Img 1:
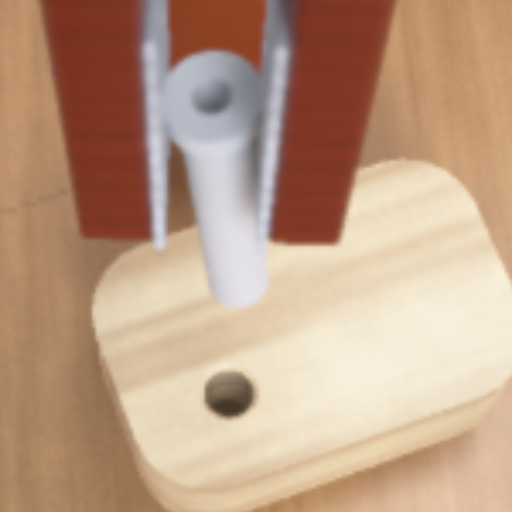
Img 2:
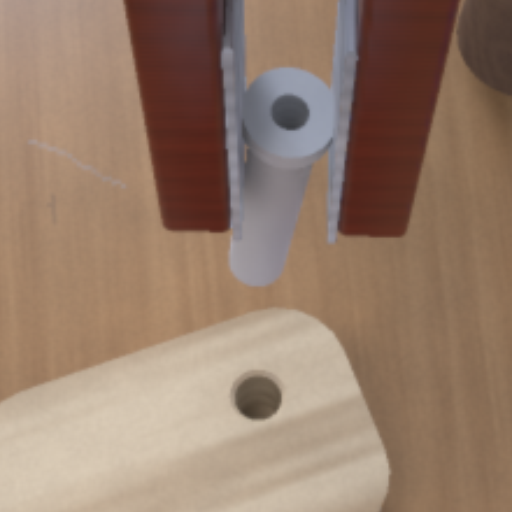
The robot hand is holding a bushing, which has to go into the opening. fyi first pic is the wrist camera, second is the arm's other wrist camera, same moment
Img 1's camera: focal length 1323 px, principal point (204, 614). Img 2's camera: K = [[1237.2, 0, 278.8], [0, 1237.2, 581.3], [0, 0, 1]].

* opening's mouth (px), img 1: (229, 391)
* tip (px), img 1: (238, 280)
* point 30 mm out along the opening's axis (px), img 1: (236, 295)
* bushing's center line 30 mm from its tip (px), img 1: (212, 101)
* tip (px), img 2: (256, 260)
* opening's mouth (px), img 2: (258, 396)
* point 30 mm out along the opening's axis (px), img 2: (256, 302)
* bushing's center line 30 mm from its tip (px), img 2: (289, 116)
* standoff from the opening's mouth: 37 mm
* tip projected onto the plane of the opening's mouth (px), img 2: (258, 385)
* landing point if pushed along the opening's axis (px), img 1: (228, 403)

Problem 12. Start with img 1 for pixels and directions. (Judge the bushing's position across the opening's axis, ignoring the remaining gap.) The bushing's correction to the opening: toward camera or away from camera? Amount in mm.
Away from camera, 2 mm.

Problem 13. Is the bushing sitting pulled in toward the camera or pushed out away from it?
Pulled in toward the camera, 2 mm.

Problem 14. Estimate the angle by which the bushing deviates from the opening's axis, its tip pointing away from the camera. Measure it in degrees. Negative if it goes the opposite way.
-3

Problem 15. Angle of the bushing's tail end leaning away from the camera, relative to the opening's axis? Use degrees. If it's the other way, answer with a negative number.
3
